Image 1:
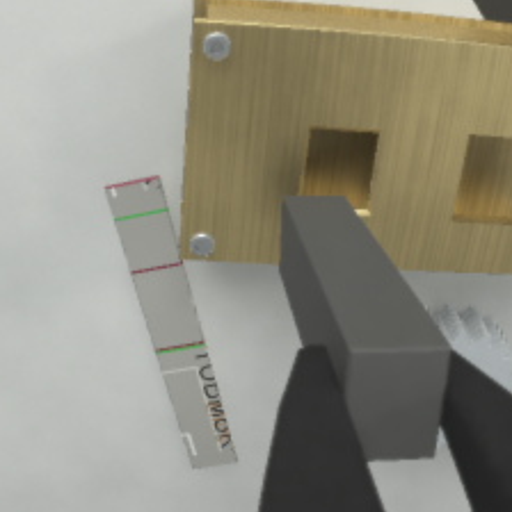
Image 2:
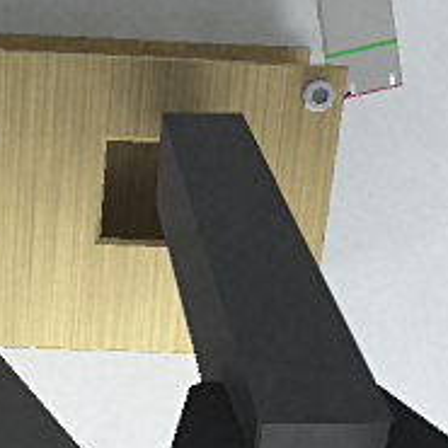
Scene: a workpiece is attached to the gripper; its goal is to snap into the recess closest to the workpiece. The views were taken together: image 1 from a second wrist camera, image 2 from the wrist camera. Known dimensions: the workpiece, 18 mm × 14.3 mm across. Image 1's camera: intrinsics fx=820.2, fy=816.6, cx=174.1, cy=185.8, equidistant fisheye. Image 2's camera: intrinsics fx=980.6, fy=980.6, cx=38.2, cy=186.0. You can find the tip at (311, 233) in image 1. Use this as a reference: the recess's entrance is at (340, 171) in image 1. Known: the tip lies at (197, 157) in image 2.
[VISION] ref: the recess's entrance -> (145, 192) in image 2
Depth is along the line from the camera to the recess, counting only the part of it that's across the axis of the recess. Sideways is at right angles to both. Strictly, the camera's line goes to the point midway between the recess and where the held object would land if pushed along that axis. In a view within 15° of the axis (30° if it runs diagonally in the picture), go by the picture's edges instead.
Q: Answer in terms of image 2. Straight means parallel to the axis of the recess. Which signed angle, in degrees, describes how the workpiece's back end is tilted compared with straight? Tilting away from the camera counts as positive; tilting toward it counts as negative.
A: +10°
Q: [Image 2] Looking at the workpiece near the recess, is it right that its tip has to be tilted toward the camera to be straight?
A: No
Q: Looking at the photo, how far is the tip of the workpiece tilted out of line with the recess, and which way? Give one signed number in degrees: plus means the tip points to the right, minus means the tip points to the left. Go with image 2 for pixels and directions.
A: 6°
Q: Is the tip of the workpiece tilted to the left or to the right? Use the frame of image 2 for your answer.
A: The tip is tilted to the right.
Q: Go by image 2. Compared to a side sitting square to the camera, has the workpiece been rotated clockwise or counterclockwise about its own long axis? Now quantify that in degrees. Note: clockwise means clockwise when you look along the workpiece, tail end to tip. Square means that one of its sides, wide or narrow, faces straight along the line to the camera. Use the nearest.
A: 22° clockwise
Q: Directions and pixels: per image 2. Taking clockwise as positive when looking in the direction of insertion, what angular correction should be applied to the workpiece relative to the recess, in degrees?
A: 3°
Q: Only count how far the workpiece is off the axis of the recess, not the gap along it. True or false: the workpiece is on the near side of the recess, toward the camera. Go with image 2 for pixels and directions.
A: True
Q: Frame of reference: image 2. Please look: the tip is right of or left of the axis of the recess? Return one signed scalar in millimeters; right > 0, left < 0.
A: 11.9
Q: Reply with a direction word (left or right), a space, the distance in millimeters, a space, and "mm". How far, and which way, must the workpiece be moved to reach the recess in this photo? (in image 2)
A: left 11.9 mm
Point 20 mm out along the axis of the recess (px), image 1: (354, 210)
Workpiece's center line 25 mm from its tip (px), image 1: (329, 270)
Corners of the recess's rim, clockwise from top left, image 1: (311, 129), (380, 134), (367, 211), (300, 207)
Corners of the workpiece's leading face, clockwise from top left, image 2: (163, 114), (238, 113), (229, 198), (158, 198)
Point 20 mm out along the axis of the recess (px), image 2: (160, 224)
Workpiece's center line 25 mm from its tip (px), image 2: (222, 225)
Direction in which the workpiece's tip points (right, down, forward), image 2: [-0.02, -0.47, 0.89]
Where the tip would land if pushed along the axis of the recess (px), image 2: (186, 141)
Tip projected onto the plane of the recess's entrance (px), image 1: (305, 209)
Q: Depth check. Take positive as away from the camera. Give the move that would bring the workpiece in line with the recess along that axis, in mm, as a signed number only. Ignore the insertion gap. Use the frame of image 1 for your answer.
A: -7.0
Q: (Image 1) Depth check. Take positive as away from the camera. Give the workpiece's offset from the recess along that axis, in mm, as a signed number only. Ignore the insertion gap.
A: +7.0
